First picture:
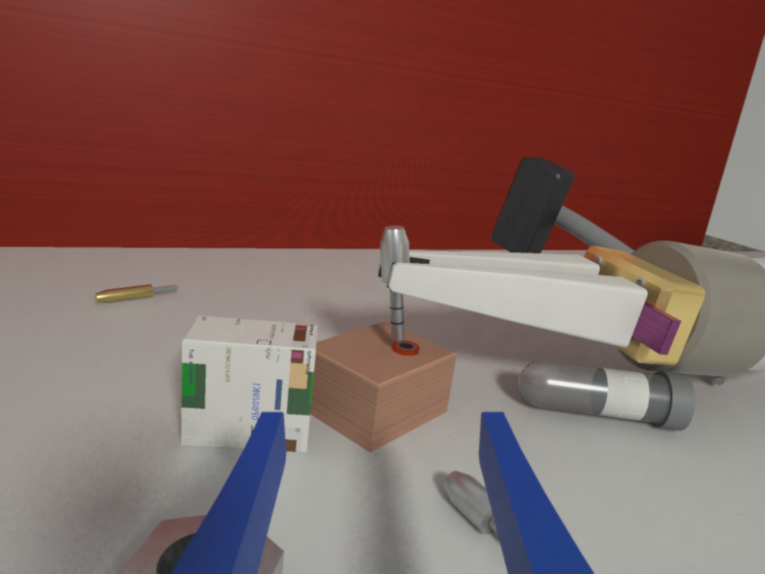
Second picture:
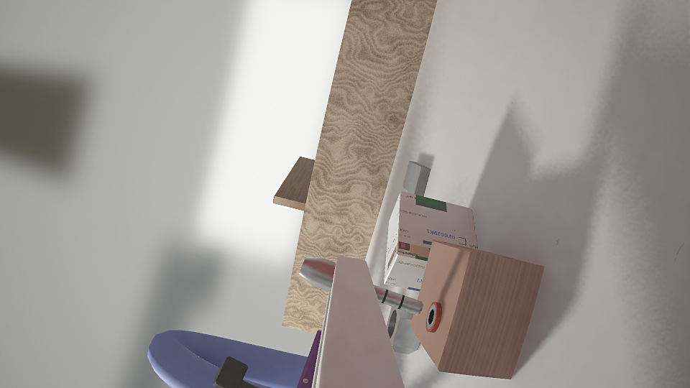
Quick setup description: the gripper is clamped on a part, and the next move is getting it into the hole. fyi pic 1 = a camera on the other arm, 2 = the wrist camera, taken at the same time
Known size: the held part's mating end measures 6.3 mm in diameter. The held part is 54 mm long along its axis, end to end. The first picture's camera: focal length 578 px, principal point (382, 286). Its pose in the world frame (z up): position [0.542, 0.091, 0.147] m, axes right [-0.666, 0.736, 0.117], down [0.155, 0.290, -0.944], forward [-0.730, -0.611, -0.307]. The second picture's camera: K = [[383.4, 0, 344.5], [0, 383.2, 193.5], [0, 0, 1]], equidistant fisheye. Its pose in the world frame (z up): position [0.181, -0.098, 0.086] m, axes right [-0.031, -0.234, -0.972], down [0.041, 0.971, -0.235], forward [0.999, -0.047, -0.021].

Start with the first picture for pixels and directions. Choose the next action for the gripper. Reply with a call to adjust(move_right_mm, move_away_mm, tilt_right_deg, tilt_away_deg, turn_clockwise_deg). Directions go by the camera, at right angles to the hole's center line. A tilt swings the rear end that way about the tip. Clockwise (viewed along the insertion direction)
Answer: adjust(4.2, 3.1, 9, 1, 0)
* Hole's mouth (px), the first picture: (406, 345)
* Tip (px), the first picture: (398, 339)
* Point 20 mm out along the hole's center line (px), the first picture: (411, 307)
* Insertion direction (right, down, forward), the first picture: [-0.12, 0.94, 0.31]
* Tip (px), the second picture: (421, 308)
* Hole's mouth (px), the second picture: (431, 316)
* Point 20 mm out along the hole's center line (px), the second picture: (386, 308)
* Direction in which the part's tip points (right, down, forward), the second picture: [0.94, 0.34, -0.10]
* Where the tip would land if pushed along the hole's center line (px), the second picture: (429, 310)
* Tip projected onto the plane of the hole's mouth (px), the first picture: (397, 347)
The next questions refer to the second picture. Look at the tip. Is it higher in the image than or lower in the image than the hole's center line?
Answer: Higher
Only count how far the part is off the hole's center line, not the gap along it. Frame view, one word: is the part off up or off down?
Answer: up
